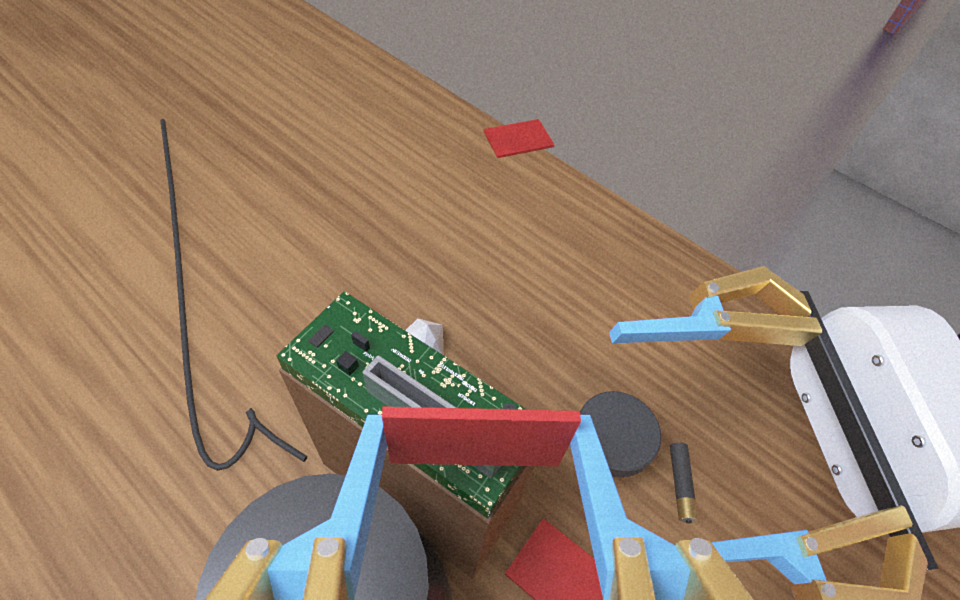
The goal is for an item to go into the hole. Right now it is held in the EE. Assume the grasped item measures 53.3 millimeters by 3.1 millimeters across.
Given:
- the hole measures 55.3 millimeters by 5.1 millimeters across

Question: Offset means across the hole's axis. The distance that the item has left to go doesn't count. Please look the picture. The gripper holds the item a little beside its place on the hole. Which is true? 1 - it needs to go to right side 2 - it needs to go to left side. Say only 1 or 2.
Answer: 2

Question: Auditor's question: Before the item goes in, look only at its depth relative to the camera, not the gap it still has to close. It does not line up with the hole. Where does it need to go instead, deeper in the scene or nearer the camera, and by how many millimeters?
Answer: Deeper in the scene, 23.0 mm

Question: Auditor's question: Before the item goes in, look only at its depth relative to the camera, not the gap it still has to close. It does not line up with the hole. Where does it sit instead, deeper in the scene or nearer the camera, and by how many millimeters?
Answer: Nearer the camera, 23.0 mm

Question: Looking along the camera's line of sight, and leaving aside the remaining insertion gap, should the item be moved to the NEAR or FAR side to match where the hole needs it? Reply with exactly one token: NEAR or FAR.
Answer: FAR

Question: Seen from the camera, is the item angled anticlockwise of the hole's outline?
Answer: Yes
